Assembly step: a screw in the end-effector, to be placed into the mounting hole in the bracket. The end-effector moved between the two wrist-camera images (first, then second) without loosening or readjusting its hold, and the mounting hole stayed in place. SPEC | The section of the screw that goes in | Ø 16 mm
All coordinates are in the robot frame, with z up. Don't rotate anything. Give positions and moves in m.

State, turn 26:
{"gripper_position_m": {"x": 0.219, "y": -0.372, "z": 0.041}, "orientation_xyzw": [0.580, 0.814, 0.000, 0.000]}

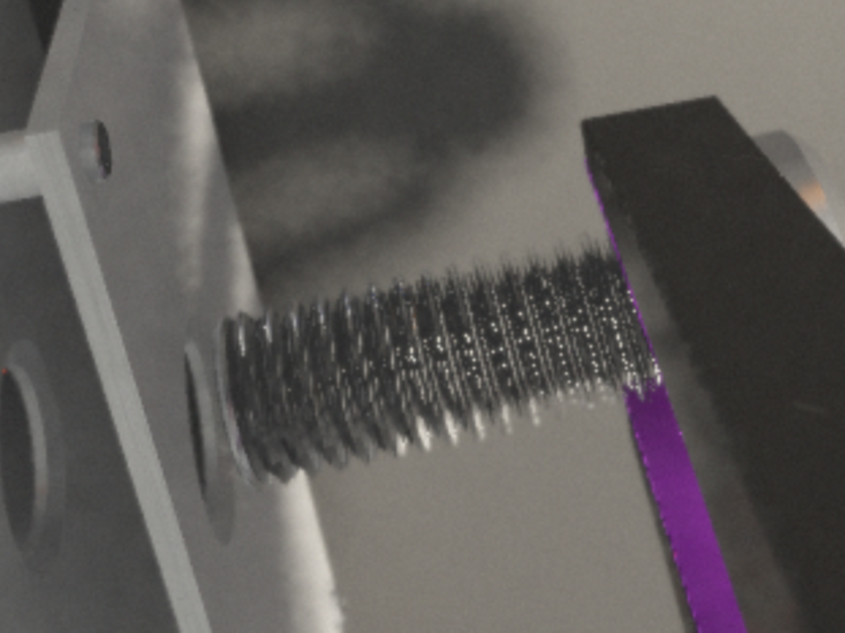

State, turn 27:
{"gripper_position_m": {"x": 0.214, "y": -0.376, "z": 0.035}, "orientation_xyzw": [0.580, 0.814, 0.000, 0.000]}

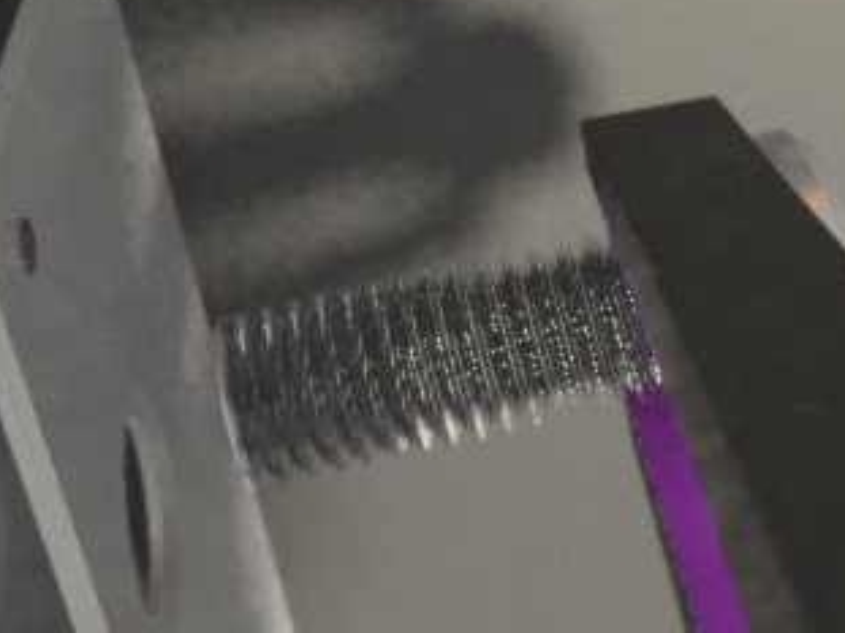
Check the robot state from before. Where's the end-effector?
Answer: {"x": 0.214, "y": -0.376, "z": 0.035}
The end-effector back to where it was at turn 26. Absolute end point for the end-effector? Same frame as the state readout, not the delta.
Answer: {"x": 0.219, "y": -0.372, "z": 0.041}
